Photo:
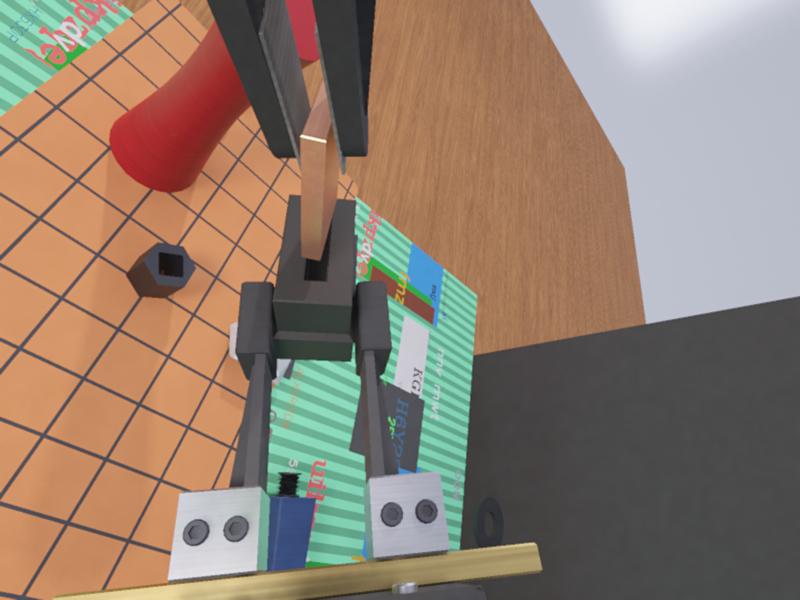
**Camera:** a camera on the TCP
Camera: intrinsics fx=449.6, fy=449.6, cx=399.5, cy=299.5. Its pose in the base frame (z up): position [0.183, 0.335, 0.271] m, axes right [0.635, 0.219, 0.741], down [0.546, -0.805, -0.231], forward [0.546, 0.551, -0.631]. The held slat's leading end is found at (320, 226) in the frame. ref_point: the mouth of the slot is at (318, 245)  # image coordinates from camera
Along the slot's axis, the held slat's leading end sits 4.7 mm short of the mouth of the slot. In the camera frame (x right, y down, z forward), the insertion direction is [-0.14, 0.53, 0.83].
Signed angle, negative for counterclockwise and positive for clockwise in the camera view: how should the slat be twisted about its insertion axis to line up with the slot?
-8°

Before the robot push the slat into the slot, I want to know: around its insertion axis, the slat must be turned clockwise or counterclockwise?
Counterclockwise

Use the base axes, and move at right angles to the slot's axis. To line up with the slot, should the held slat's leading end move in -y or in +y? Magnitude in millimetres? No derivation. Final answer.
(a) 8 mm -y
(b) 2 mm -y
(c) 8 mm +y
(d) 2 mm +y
b

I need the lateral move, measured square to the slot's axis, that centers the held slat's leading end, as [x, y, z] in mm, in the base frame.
[0.2, -2.3, 0.2]

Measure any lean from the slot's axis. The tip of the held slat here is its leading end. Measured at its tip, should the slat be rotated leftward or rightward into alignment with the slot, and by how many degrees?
Rightward, 2°

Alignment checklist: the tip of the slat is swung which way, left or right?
left

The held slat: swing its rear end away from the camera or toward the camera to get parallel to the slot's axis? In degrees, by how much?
0°

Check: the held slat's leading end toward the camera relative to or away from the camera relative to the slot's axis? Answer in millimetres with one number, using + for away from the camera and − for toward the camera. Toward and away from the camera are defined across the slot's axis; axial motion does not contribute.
+2

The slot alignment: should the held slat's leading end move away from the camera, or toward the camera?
Toward

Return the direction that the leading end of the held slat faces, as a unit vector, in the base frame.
[0.63, 0.00, -0.78]

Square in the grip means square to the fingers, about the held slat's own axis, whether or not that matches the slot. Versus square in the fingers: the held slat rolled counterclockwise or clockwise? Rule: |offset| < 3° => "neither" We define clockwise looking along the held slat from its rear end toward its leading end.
Clockwise

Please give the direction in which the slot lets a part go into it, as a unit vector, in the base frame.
[0.66, 0.00, -0.75]

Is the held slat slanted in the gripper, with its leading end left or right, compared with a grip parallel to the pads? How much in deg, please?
Left, 11°

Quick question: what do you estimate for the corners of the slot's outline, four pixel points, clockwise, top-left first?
(311, 212), (331, 214), (325, 280), (303, 279)

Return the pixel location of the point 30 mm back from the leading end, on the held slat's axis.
(324, 130)

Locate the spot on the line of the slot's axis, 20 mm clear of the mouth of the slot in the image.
(317, 190)

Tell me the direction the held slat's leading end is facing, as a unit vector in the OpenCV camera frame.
[-0.18, 0.53, 0.83]

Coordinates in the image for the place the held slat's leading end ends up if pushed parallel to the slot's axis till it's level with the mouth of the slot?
(320, 238)

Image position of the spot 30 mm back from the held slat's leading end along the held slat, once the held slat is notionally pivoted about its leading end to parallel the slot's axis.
(319, 129)

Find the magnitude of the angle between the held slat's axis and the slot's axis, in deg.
2°
